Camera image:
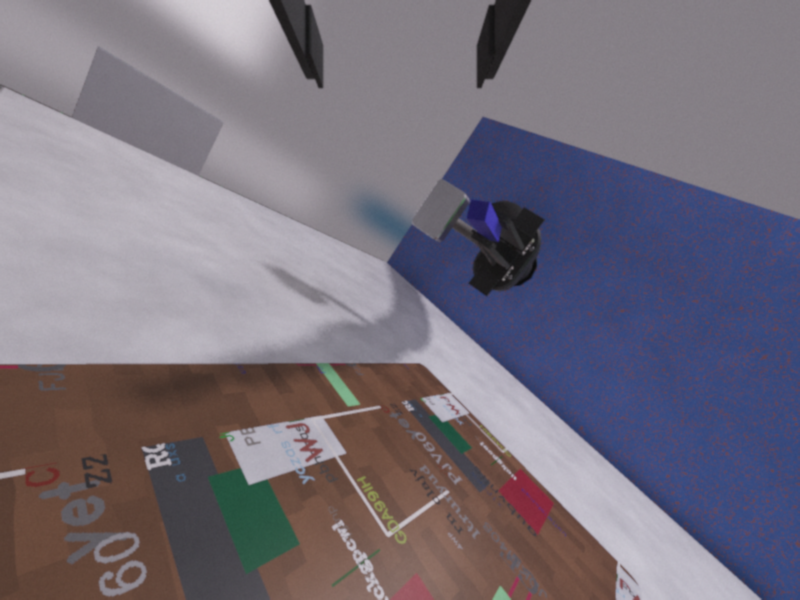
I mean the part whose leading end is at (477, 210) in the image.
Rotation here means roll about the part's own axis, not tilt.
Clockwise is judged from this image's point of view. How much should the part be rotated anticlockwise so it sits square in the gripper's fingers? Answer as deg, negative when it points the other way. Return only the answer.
-23

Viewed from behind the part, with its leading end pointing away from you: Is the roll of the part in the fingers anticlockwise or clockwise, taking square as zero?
Clockwise

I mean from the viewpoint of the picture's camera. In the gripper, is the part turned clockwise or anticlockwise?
Anticlockwise

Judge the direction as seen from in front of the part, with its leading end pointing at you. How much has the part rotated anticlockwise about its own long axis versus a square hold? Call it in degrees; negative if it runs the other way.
23

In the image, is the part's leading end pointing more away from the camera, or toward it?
Toward
